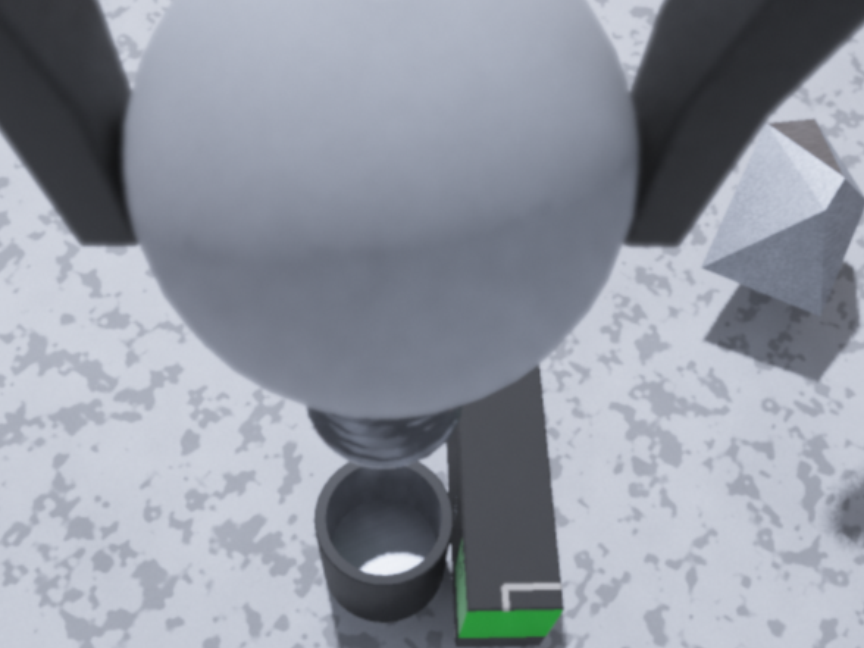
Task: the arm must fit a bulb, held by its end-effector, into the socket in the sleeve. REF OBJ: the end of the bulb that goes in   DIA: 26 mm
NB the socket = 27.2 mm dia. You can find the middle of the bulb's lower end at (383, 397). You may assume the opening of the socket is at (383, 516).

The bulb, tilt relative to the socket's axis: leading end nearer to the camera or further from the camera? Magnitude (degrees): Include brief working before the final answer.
If it were straight, the bulb would be seen about 26° from end-on
It's seen about 25° from end-on
Its upper end leans 26 - 25 = 1° nearer to the camera, so its leading end points further from the camera
=> 1° further
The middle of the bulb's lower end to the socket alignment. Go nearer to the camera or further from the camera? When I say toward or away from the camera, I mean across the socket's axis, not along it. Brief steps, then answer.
Leading end at (383, 397), socket at (383, 516)
Gap along the axis ≈ 73.5 mm
Pushed straight in, it lands at (384, 536)
Its miss has a component of 20.3 px nearer to the camera
Scale that way ≈ 4.17 px/mm
Offset = 20.3 / 4.17 = 4.9 mm
=> Further
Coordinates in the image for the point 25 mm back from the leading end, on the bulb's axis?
(383, 321)
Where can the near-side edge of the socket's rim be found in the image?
(384, 574)
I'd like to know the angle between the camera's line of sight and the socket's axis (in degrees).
19
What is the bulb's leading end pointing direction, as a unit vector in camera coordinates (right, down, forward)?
[-0.02, 0.46, 0.89]
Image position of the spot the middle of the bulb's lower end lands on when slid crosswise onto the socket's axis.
(383, 371)
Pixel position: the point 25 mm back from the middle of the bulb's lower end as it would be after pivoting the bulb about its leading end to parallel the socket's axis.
(383, 319)
